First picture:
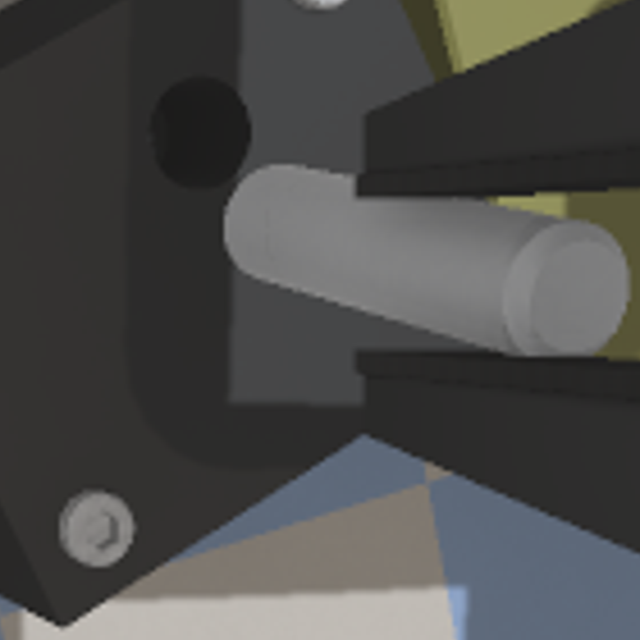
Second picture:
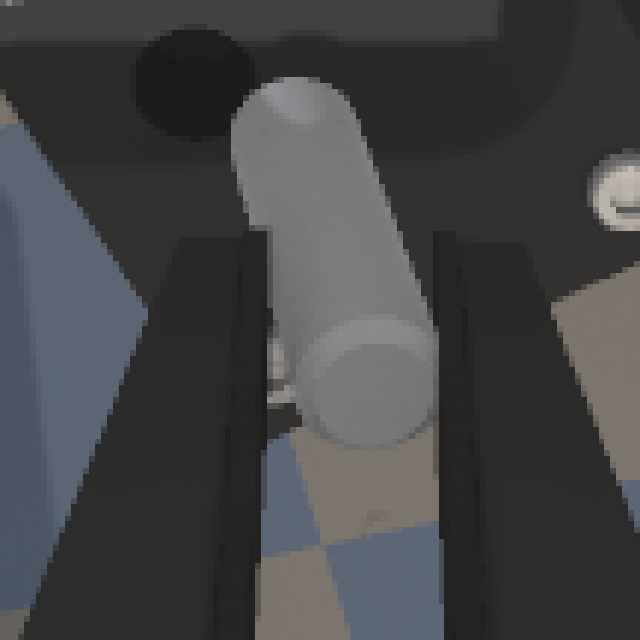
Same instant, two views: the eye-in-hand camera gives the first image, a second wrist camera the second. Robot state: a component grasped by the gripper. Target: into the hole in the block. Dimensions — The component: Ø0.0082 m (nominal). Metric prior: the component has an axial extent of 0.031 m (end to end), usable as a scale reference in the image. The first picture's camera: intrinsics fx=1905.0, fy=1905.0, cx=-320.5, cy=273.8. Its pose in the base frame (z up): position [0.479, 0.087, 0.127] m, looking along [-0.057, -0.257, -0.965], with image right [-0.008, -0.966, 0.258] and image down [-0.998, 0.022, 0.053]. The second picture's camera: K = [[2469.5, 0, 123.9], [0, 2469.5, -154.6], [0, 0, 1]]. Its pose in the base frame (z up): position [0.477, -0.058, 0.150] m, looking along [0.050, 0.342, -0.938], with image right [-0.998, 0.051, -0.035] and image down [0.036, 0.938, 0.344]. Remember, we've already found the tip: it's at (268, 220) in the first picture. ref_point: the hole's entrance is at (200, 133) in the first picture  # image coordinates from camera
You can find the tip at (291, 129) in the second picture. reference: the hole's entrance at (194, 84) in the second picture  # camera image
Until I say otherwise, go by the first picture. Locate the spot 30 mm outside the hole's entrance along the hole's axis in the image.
(468, 123)
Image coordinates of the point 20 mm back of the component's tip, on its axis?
(452, 266)
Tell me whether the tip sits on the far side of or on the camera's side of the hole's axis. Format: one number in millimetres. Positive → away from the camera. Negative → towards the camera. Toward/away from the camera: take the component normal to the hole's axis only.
+0.7
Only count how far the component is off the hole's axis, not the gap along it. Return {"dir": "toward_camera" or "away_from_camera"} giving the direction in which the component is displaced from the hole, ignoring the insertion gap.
{"dir": "away_from_camera"}
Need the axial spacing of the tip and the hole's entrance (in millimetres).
8.2
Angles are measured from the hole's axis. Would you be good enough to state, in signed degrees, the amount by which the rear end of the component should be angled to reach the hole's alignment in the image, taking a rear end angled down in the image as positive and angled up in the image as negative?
-6°
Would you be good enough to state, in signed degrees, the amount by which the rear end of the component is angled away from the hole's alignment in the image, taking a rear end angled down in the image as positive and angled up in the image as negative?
+6°
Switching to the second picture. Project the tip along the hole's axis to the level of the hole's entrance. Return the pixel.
(288, 73)
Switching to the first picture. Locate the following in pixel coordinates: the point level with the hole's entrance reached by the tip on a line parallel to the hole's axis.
(207, 217)
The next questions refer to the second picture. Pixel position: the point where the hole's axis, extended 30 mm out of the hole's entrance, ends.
(190, 320)
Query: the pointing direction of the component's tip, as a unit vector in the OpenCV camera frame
[-0.08, -0.34, 0.94]
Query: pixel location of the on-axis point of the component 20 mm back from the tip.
(341, 289)
